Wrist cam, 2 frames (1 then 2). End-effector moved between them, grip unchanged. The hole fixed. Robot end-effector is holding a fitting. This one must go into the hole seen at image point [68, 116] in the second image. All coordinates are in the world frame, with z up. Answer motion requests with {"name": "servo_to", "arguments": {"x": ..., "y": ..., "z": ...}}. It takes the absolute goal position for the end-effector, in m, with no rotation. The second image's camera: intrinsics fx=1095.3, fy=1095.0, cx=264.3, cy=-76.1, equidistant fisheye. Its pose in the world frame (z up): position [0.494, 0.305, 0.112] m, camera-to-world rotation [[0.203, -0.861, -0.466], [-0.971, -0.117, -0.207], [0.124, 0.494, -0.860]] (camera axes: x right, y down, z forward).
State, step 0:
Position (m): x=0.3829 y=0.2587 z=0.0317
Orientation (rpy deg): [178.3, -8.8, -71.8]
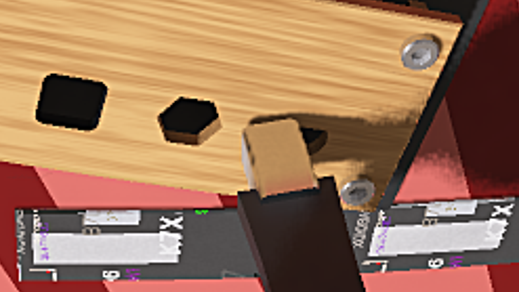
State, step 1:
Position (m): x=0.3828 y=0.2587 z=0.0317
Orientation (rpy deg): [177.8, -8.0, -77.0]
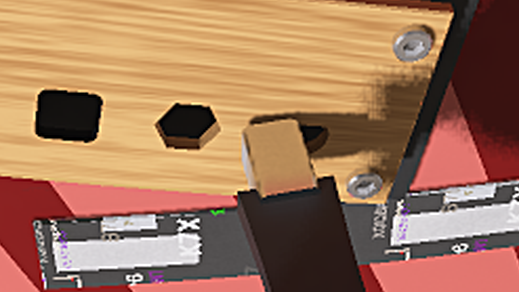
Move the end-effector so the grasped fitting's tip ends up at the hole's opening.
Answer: {"name": "servo_to", "arguments": {"x": 0.3832, "y": 0.2897, "z": 0.0307}}
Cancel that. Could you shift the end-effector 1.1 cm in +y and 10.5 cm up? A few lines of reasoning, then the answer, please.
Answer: Now at x=0.3828 y=0.2587 z=0.0317
Move by x=0.0000 y=0.0110 z=0.1050
x: 0.3828 + 0.0000 = 0.3828
y: 0.2587 + 0.0110 = 0.2697
z: 0.0317 + 0.1050 = 0.1367
Final answer: {"name": "servo_to", "arguments": {"x": 0.3828, "y": 0.2697, "z": 0.1367}}
